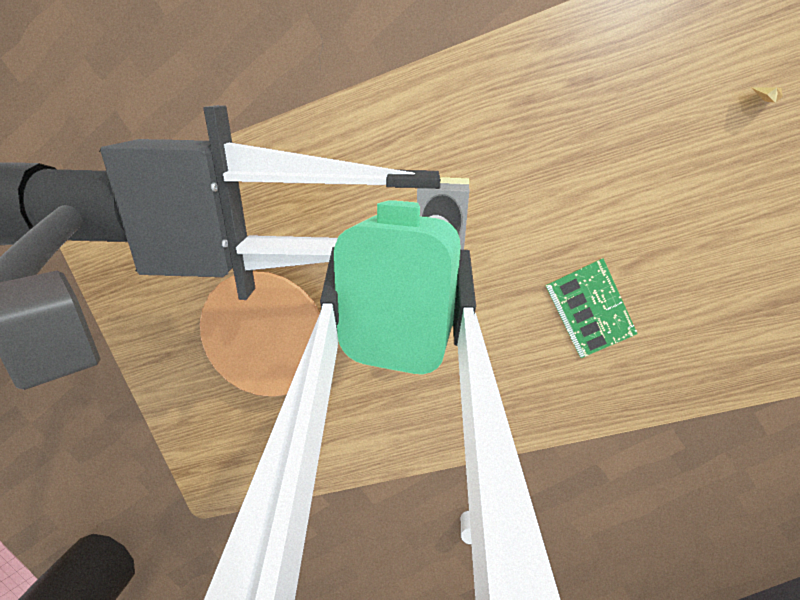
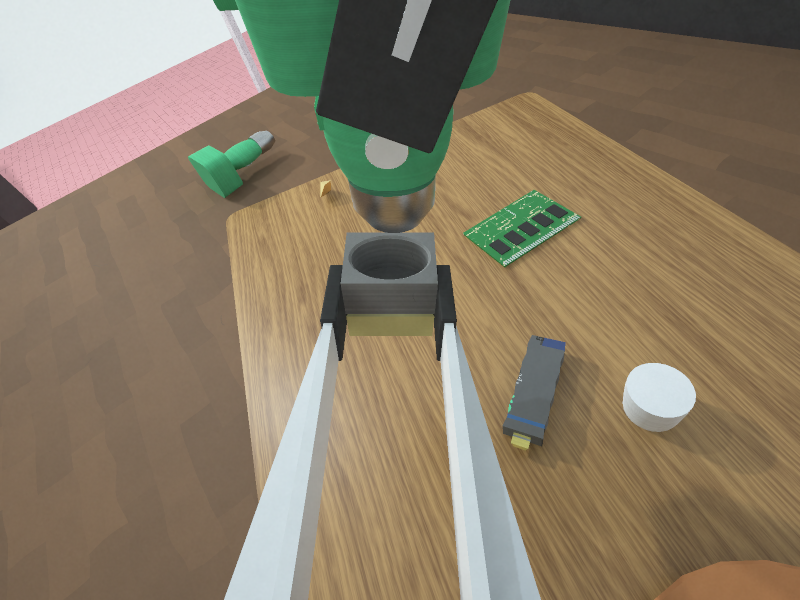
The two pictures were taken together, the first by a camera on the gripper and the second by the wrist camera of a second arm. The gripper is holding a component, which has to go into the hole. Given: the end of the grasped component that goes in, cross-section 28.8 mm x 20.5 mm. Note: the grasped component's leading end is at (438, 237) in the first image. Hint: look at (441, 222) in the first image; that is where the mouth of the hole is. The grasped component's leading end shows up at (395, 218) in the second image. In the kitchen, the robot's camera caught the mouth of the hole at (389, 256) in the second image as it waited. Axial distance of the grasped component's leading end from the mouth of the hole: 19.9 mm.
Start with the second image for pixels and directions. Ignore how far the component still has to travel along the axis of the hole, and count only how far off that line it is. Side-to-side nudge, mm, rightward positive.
-2.3 mm

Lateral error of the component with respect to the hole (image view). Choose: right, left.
Right

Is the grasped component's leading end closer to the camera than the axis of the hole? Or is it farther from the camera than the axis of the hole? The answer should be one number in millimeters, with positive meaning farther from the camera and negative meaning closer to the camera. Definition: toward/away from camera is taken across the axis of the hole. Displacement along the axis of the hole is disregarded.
-0.1

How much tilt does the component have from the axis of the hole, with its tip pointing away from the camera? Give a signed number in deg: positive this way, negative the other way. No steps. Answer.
8

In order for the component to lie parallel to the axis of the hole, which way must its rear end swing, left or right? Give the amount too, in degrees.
3° right

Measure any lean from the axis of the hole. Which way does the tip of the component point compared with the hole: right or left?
Right
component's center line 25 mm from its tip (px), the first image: (428, 251)
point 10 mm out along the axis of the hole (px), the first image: (440, 228)
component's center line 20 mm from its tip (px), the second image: (391, 177)
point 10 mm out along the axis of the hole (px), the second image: (389, 238)
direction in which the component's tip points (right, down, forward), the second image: [0.04, 0.51, 0.86]
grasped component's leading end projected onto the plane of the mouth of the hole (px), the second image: (395, 256)
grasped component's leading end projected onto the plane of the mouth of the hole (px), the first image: (440, 226)

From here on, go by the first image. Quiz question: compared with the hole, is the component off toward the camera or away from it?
Away from it

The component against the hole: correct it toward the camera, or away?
toward the camera
